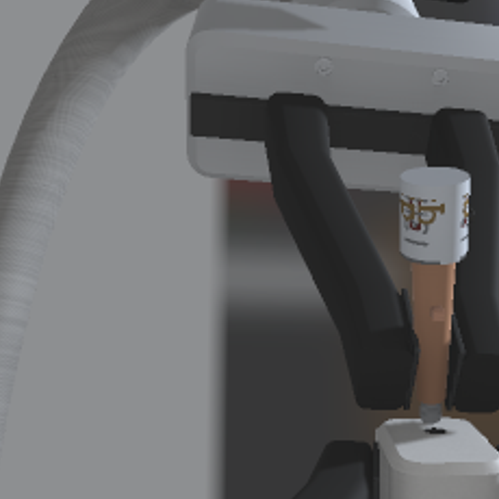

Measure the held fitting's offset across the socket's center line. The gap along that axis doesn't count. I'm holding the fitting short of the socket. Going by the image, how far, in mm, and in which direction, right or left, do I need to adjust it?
1 mm, right
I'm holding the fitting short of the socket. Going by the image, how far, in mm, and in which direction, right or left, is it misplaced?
1 mm, left
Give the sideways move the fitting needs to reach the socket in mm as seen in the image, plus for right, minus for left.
+1 mm
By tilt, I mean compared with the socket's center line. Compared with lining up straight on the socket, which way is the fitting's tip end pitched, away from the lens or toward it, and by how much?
Away from the lens, 18°
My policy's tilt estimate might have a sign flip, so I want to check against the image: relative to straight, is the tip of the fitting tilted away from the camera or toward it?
The tip is tilted away from the camera.
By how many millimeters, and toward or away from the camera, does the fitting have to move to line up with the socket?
6 mm toward the camera.
